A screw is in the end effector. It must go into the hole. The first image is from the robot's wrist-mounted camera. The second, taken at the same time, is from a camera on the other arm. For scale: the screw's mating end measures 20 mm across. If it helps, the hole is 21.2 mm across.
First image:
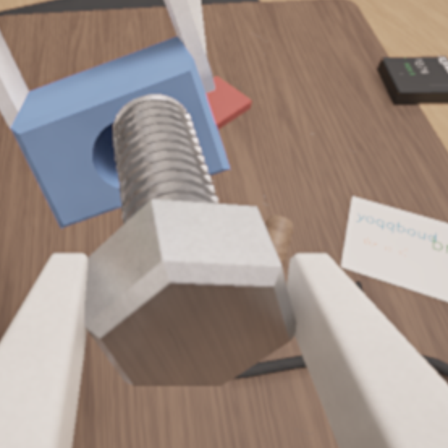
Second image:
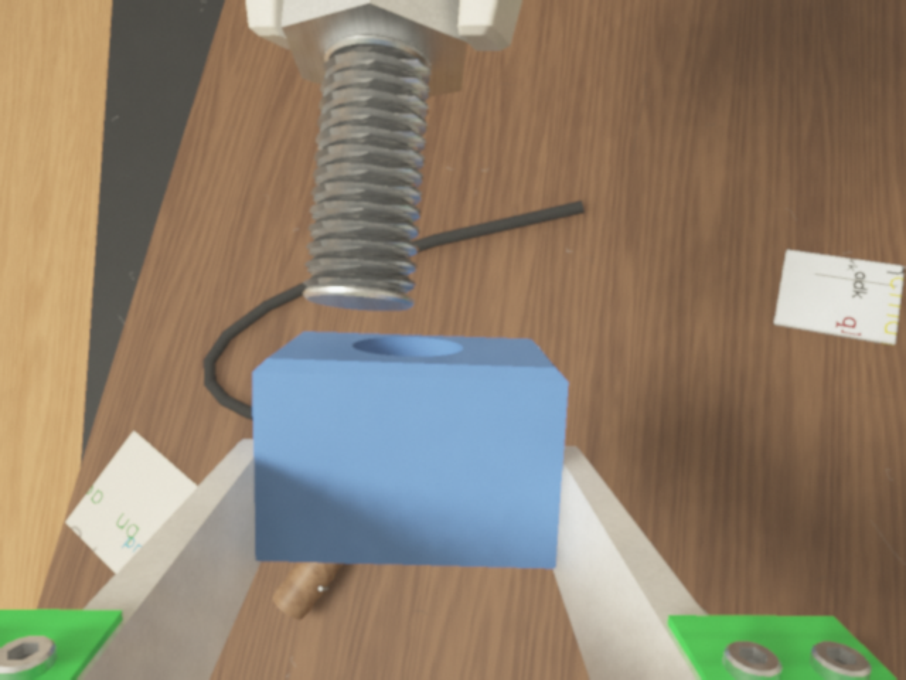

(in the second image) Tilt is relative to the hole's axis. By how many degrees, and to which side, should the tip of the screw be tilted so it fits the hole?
3° to the right
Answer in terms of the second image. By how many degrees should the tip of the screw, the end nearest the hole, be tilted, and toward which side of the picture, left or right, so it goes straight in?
3° to the right
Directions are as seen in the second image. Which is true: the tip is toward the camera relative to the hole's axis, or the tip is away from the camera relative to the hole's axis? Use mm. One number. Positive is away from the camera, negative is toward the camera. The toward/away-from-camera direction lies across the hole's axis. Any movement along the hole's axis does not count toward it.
-8.2
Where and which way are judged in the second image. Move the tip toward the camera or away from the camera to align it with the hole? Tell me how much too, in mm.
Away, 8.2 mm
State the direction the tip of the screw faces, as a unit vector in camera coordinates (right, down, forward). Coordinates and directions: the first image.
[-0.10, -0.59, 0.80]
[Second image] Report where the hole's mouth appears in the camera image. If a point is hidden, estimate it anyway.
(407, 345)
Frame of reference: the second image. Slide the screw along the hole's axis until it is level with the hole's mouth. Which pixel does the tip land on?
(358, 353)
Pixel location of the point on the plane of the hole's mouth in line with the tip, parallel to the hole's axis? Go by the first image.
(148, 115)
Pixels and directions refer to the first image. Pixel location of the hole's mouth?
(130, 154)
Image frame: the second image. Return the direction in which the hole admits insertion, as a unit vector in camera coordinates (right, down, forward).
[-0.04, 0.99, 0.16]
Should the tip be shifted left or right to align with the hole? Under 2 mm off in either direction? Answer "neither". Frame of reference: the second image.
Right
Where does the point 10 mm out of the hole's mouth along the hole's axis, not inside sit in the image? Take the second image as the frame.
(409, 293)
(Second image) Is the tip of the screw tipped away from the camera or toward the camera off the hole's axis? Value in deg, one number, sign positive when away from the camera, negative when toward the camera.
-14
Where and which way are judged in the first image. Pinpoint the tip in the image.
(151, 126)
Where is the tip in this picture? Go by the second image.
(359, 303)
